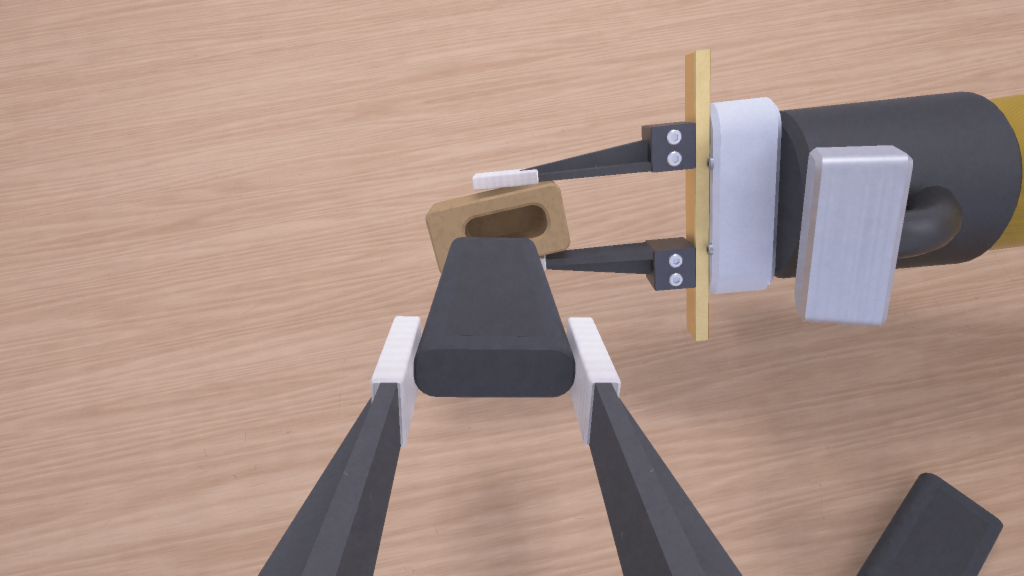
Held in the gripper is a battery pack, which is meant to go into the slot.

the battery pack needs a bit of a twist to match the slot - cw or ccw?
ccw
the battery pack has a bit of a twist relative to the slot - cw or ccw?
cw
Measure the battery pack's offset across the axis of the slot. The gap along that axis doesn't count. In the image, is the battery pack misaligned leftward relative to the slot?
Yes
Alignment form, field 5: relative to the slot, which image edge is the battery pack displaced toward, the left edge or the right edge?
Left edge
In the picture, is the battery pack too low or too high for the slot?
It's too low in the picture.
